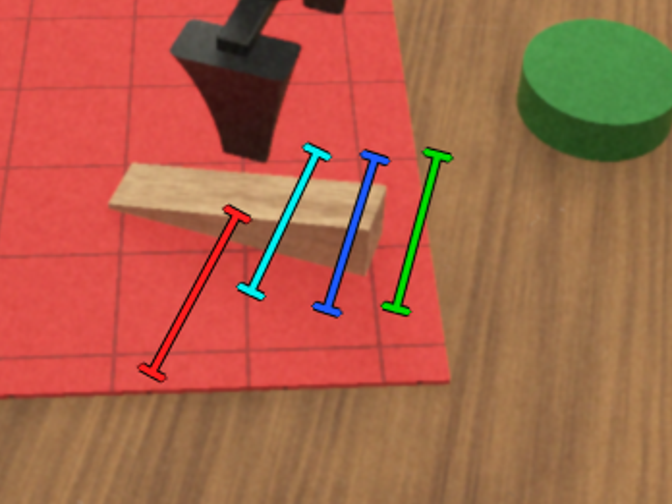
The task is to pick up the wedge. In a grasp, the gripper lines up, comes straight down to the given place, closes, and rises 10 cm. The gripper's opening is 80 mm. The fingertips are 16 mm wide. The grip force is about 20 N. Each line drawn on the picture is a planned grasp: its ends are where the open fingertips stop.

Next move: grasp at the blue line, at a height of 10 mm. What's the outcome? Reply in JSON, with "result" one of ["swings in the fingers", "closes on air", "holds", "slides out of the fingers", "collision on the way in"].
{"result": "holds"}
